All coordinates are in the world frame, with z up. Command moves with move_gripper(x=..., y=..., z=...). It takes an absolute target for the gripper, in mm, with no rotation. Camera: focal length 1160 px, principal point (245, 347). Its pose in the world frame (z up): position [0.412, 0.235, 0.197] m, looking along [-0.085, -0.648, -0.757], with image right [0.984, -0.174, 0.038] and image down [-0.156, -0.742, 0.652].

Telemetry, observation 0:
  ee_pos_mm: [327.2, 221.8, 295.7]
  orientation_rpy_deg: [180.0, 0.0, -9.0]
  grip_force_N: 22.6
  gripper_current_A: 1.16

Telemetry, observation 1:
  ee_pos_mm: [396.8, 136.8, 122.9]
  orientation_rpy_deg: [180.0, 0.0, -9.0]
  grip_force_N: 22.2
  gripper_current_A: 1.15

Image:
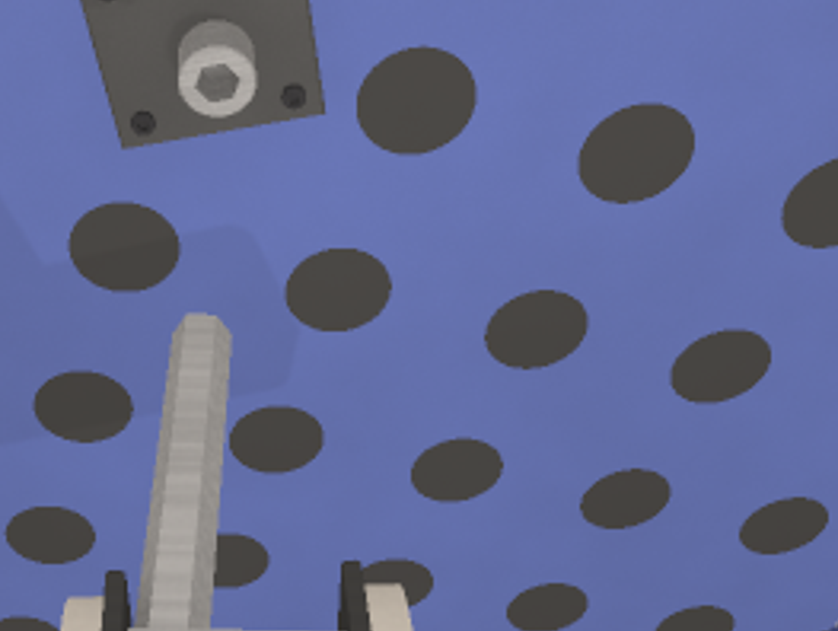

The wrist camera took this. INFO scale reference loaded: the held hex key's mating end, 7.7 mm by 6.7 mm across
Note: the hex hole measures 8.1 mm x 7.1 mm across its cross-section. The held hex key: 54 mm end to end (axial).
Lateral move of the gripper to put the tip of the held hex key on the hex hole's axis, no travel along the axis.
move_gripper(x=400.0, y=136.0, z=122.9)
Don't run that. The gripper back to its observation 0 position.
move_gripper(x=327.2, y=221.8, z=295.7)
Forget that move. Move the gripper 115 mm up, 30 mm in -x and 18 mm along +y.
move_gripper(x=366.8, y=154.8, z=237.9)
